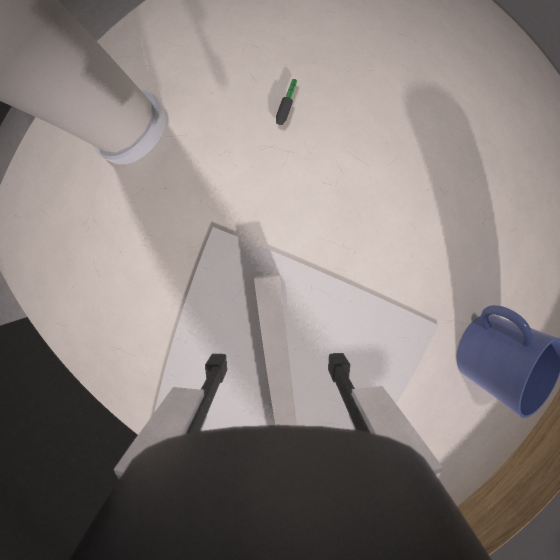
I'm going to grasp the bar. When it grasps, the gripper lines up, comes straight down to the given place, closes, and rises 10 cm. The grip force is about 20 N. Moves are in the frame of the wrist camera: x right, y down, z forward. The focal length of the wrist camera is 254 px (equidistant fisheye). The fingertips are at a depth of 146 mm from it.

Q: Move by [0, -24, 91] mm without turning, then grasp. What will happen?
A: It's held firmly, and lifts cleanly.

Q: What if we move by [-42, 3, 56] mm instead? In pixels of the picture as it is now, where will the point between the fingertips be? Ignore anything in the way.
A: [227, 344]

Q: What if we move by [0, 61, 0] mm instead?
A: [277, 444]

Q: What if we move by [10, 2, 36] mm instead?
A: [291, 350]

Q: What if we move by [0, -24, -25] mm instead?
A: [277, 333]

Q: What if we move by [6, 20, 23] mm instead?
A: [285, 380]

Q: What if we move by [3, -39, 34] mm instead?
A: [281, 294]

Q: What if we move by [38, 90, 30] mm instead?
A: [324, 449]

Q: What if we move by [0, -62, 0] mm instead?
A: [277, 257]
